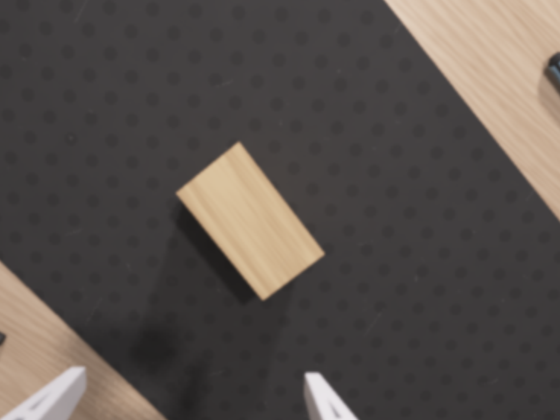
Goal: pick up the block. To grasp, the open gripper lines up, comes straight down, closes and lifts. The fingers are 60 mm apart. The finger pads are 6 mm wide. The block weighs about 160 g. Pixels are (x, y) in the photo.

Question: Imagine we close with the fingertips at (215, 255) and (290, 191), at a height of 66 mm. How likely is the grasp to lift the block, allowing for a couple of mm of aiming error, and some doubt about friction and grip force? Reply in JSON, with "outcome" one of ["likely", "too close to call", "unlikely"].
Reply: {"outcome": "too close to call"}
